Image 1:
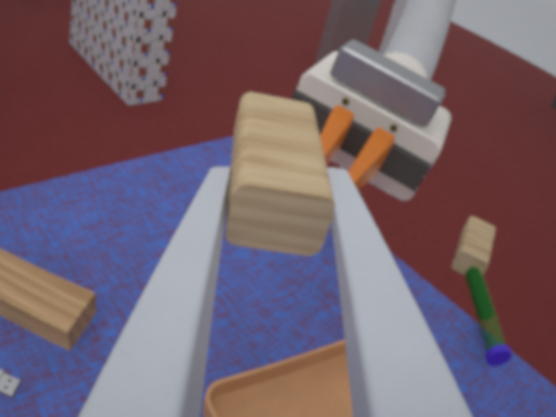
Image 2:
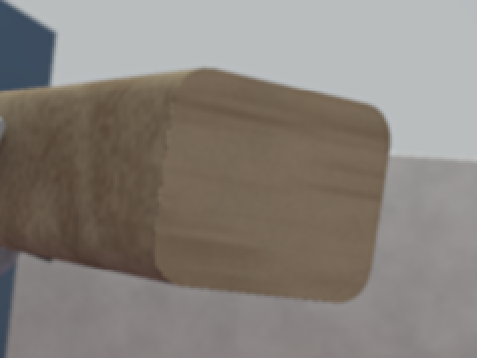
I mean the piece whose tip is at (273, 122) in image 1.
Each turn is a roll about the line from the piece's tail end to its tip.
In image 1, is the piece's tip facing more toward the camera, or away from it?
Away

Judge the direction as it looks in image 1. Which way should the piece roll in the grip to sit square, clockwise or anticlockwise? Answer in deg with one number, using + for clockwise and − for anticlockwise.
-12

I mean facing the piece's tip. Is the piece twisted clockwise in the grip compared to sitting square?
No
